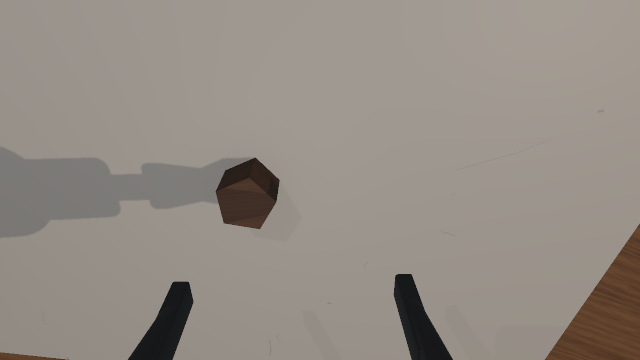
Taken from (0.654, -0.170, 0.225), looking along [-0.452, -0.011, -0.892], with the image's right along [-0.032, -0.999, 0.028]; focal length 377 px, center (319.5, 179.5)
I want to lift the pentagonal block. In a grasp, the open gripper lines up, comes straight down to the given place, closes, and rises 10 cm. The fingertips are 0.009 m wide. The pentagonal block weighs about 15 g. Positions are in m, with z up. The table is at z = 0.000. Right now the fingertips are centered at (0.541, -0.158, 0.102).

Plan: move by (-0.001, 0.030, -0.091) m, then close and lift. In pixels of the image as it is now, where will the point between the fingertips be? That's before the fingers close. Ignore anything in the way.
(252, 191)

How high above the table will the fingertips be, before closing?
0.011 m

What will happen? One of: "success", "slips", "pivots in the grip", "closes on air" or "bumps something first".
success
